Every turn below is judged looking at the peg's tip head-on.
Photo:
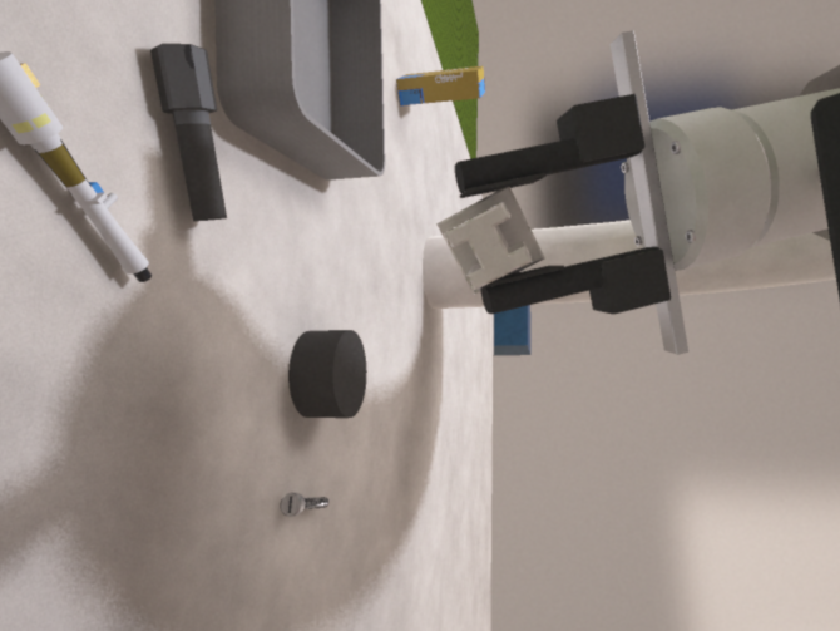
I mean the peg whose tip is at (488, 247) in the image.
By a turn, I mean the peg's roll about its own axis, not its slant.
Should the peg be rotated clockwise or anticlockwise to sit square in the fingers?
clockwise
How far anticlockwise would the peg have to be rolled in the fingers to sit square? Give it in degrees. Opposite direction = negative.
-15
